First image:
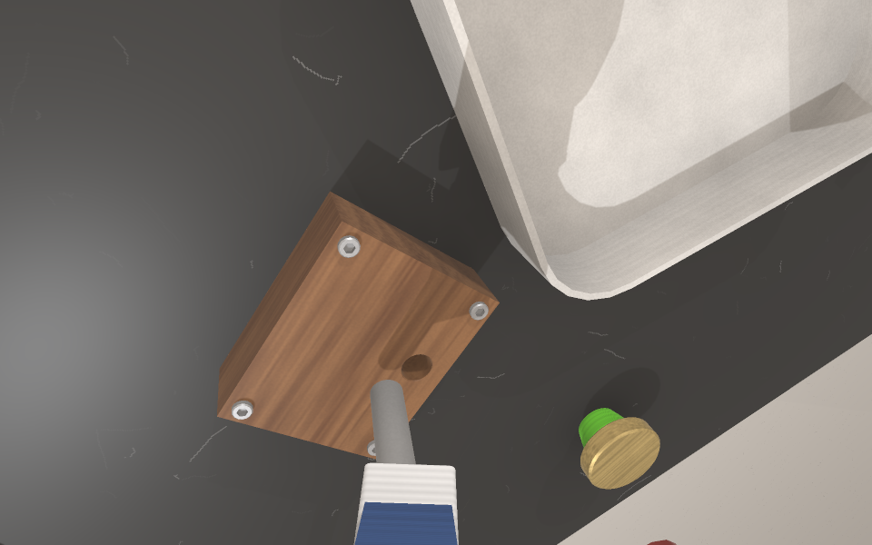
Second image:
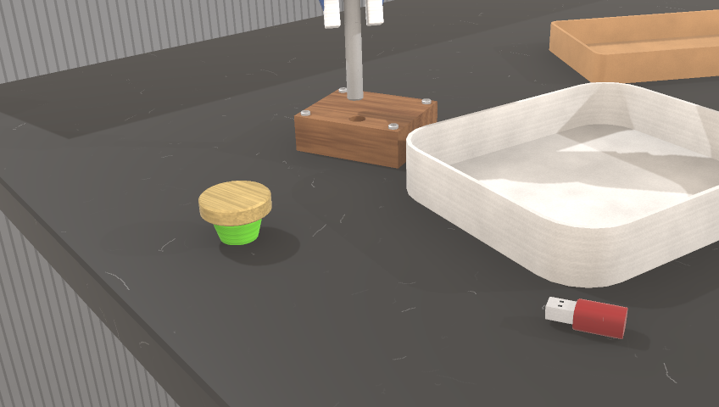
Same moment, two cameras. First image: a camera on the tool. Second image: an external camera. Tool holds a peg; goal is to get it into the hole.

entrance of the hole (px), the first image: (417, 368)
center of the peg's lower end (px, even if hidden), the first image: (386, 390)
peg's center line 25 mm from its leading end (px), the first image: (394, 449)
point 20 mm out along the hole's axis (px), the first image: (435, 408)
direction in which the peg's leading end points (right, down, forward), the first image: [-0.17, -0.46, 0.87]
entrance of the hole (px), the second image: (357, 118)
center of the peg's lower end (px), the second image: (355, 99)
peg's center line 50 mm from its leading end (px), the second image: (352, 20)
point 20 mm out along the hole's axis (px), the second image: (356, 88)
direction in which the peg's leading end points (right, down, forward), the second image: [0.03, 0.95, 0.31]
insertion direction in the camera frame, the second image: [0.04, 0.90, 0.44]
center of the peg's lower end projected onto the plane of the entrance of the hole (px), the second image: (355, 111)
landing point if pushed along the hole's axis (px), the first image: (380, 373)

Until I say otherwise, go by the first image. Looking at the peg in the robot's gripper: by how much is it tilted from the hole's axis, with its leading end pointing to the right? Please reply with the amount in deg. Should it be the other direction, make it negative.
7

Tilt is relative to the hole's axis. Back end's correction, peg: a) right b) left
a

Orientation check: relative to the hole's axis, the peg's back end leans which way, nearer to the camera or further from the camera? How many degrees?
nearer, 3°

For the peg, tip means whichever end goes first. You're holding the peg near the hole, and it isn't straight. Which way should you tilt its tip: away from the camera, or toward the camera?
toward

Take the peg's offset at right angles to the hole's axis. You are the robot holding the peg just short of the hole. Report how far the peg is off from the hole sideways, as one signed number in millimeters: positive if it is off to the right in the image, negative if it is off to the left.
-12.1 mm

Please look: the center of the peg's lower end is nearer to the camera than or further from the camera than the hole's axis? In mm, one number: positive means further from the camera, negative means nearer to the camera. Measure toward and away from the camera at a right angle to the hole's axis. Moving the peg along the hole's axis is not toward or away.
-3.9

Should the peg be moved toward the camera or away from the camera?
away from the camera

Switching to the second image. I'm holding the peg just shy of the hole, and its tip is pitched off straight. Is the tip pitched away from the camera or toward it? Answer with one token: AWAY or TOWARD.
TOWARD

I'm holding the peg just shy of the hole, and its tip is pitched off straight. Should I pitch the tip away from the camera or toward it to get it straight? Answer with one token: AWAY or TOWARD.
AWAY
